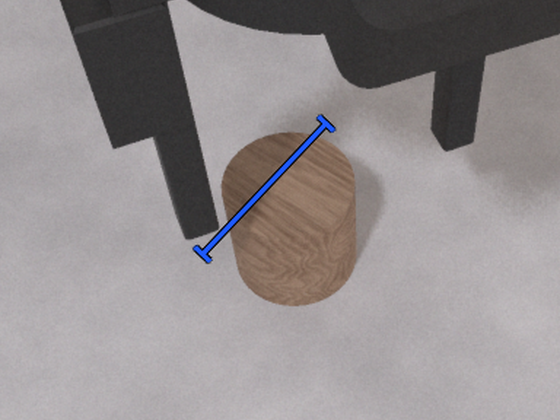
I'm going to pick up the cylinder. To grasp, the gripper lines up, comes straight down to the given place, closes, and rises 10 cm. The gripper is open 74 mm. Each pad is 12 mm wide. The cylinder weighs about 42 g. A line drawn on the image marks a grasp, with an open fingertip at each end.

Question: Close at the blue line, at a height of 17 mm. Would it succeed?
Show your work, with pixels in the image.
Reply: Open fingertips: (202, 254) and (326, 123)
Way in: clear.
The fingers overlap it by 26 mm from their tips.
They meet a corner or a slope.
That's too steep for friction to hold.
Answer: No.
